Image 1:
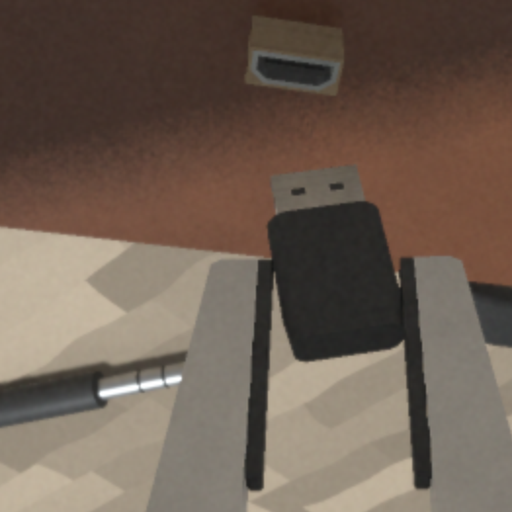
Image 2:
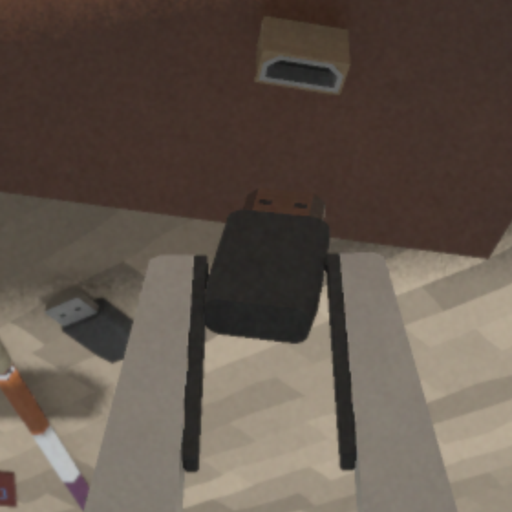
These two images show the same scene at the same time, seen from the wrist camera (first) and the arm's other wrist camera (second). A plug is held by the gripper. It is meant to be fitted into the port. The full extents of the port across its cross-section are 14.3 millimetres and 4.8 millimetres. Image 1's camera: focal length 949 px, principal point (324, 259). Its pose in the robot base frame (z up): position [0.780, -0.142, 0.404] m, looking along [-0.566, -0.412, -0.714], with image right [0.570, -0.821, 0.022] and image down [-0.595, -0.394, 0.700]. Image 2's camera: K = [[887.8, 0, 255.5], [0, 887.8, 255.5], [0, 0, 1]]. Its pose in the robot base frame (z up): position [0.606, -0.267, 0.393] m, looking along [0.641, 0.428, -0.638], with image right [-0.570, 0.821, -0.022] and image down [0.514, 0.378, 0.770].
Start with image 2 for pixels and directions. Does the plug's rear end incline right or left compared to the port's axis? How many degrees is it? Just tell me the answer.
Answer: left, 8.1 degrees

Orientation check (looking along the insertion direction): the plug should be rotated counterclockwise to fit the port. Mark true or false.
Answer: False

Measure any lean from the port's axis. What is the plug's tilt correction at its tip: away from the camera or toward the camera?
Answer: The tip needs 10.7° toward the camera.

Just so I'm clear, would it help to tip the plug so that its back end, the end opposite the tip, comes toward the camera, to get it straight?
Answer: No

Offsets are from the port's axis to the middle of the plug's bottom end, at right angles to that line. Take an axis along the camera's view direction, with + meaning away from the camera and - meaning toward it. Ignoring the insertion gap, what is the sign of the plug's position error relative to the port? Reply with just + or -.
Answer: +

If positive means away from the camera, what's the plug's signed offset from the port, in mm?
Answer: +1.5 mm

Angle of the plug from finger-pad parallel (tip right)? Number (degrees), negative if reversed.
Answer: 9.7
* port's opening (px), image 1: (294, 71)
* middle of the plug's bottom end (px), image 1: (313, 177)
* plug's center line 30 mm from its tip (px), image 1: (347, 334)
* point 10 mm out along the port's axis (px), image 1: (294, 102)
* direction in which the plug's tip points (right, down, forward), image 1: [-0.17, -0.81, 0.57]
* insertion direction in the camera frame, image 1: [-0.02, -0.70, 0.71]
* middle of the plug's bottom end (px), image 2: (286, 199)
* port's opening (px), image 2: (302, 73)
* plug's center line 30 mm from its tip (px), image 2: (257, 315)
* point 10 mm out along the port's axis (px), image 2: (302, 106)
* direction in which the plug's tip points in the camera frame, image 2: [0.17, -0.63, 0.75]
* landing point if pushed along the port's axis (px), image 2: (286, 79)
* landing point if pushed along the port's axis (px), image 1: (310, 64)
